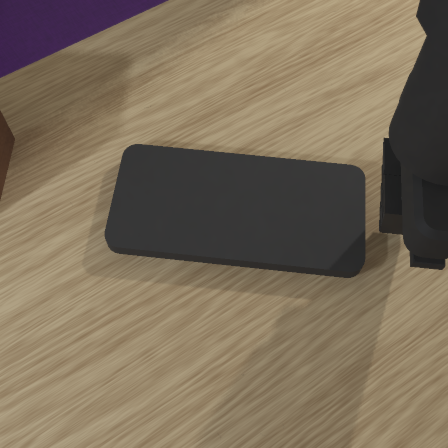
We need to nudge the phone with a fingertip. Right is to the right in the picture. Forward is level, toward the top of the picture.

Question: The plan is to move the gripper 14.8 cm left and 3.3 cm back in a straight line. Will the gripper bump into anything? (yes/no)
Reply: yes
